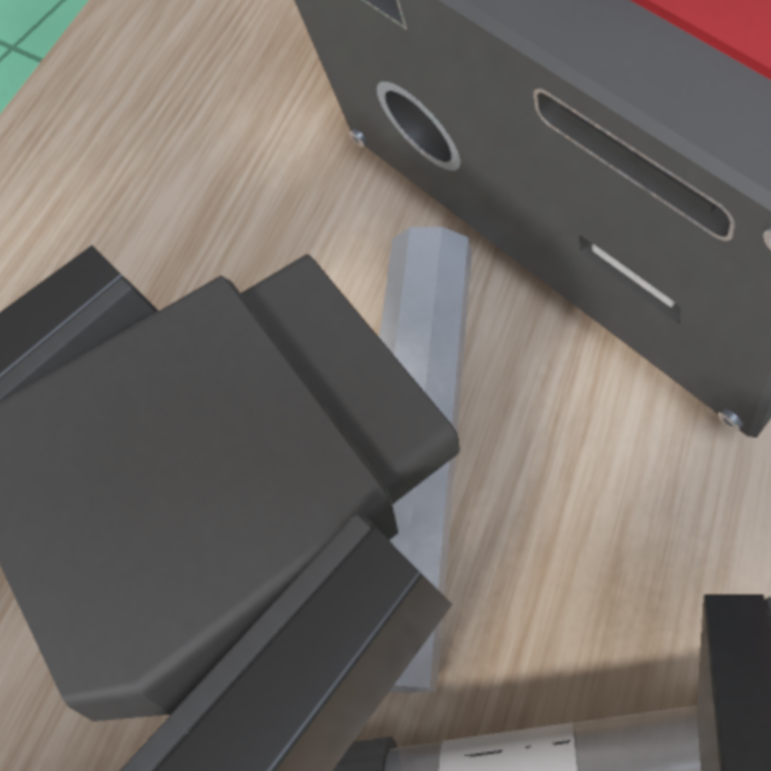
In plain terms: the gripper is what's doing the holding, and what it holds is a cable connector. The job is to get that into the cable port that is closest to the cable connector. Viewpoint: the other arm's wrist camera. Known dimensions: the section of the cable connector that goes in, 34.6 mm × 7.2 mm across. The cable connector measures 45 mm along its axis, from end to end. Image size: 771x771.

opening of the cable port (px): (628, 162)
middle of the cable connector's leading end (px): (379, 347)
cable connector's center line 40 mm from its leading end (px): (72, 555)
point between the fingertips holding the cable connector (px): (264, 416)
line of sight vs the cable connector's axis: 78°
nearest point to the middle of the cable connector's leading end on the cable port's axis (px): (419, 382)
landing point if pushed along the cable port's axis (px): (588, 137)
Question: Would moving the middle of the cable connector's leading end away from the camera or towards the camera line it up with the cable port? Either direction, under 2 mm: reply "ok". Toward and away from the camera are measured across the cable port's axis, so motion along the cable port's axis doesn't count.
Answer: towards
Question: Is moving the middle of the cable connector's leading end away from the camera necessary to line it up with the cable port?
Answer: no
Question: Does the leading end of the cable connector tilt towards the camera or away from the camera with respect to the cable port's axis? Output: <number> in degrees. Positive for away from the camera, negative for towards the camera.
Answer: 5
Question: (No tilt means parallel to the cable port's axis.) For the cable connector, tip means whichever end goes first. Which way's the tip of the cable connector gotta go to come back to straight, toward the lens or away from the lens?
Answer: Toward
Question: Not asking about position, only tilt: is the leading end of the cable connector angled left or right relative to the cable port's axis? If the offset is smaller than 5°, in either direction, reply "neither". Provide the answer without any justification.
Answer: right
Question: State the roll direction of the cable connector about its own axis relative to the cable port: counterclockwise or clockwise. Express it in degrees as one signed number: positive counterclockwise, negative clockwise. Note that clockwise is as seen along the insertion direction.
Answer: 1
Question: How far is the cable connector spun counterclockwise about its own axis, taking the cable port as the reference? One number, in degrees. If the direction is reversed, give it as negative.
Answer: 1
